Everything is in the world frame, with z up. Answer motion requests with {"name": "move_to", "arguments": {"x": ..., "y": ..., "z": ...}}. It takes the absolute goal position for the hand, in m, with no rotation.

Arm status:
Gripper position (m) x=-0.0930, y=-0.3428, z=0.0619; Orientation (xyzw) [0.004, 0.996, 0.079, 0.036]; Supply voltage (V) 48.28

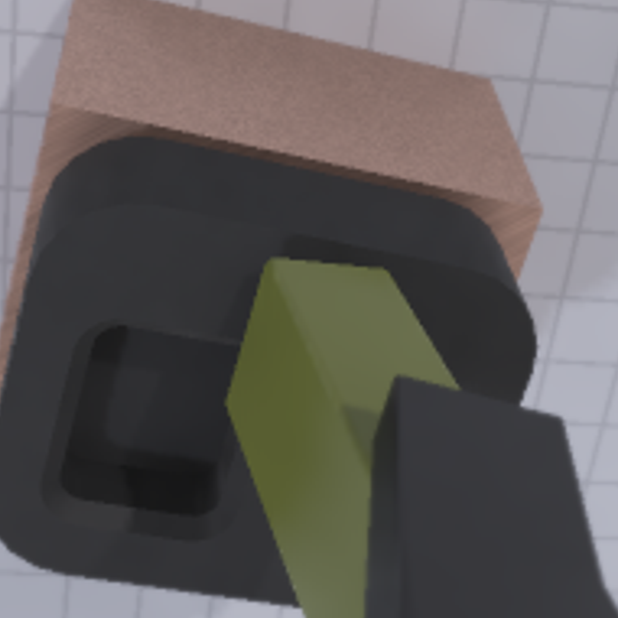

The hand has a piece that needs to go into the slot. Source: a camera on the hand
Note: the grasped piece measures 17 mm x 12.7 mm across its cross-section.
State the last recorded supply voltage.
48.28 V

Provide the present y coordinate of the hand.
-0.3428 m
